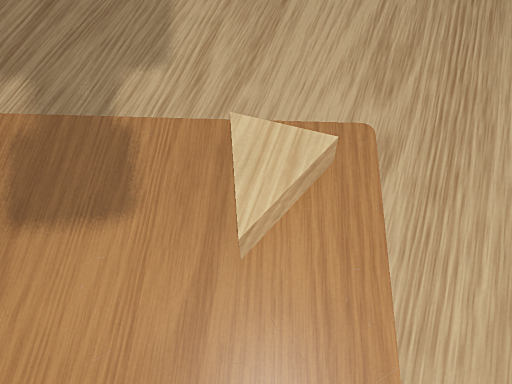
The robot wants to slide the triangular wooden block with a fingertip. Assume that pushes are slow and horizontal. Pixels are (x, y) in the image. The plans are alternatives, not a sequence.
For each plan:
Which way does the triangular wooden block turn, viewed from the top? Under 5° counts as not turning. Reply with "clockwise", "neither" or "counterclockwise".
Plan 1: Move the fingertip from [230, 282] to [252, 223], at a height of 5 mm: neither
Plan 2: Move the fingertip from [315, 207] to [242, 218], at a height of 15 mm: clockwise
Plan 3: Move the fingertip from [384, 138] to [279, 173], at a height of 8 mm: neither
